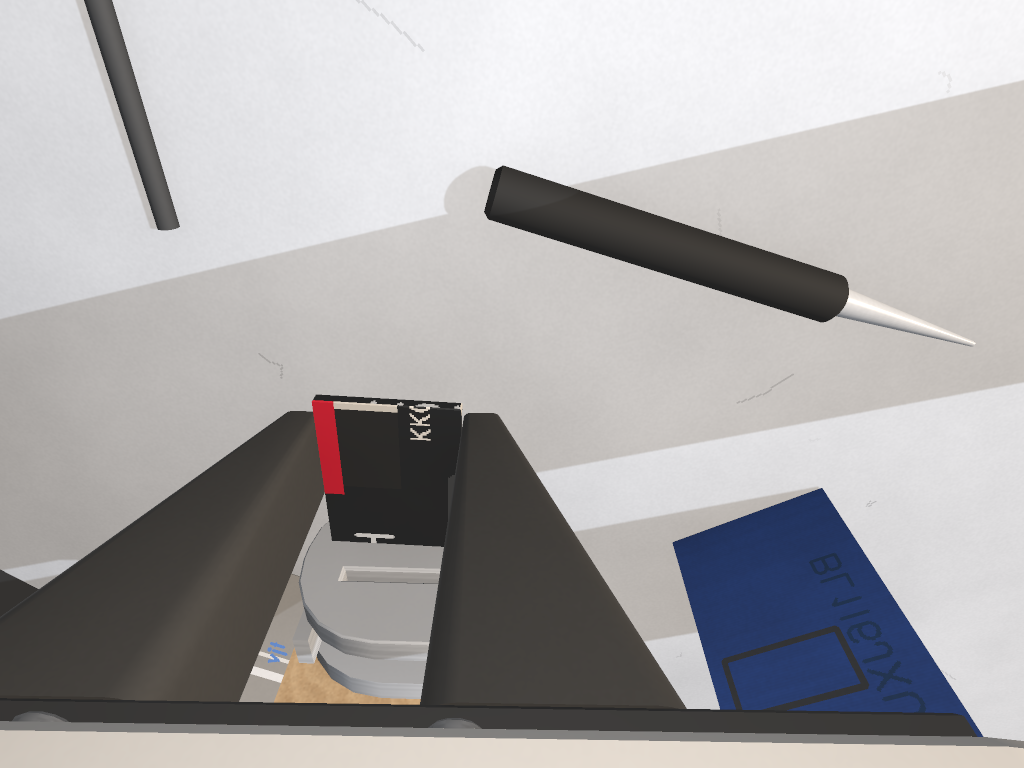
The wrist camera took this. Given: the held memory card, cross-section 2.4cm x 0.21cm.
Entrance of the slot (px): [403, 575]
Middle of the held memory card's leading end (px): [396, 540]
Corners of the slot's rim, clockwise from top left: [345, 568], [463, 571], [462, 582], [341, 578]
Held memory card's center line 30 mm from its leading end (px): [388, 411]
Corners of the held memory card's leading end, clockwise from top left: [335, 533], [459, 540], [458, 548], [332, 541]
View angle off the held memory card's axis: 43 degrees
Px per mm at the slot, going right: 5.0
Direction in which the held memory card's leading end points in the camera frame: [-0.06, 0.85, 0.52]
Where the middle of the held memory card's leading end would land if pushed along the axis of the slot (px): [401, 581]

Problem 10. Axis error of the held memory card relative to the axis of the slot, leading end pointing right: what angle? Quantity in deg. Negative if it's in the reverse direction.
-2

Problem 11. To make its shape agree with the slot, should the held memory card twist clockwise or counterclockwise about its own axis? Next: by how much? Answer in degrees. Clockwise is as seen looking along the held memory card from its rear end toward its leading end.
0 degrees

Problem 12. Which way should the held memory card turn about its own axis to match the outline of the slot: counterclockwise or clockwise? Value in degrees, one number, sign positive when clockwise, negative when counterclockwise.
0

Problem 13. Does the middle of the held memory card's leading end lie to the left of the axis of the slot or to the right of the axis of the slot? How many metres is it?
Left, 0.0005 m

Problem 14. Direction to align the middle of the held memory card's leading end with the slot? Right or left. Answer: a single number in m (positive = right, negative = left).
0.0005

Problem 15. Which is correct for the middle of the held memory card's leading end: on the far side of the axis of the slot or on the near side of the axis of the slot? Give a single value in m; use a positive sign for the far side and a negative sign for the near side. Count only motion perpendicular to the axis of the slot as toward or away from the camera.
-0.0014

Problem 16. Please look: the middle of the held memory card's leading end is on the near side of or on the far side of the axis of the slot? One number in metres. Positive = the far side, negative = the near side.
-0.0014
